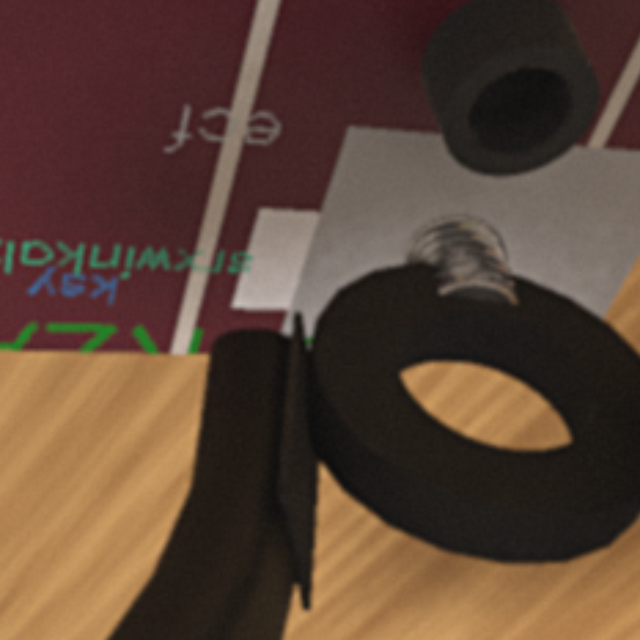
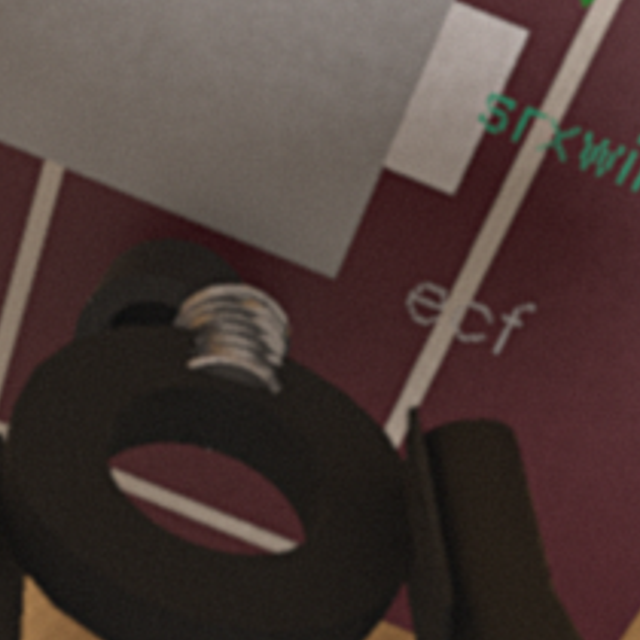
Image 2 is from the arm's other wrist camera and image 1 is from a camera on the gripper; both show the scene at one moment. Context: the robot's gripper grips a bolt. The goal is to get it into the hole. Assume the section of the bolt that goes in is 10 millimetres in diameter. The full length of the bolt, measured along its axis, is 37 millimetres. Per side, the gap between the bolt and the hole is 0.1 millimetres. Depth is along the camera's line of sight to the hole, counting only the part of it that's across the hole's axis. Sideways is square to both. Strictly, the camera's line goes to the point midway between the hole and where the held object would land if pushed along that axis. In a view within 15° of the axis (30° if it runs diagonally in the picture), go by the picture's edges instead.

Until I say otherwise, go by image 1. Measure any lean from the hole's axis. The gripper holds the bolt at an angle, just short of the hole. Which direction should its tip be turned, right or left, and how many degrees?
Left, 3 degrees

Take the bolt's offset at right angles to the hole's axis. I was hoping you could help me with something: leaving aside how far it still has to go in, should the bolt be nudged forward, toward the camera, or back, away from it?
forward

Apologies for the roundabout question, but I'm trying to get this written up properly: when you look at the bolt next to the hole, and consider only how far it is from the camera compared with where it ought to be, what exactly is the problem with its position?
It's too far from the camera

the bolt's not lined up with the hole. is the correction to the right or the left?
to the right

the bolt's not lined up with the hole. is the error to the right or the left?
to the left

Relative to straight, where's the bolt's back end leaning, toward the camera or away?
It's leaning toward the camera.

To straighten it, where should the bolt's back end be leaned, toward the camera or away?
It should be leaned away from the camera.
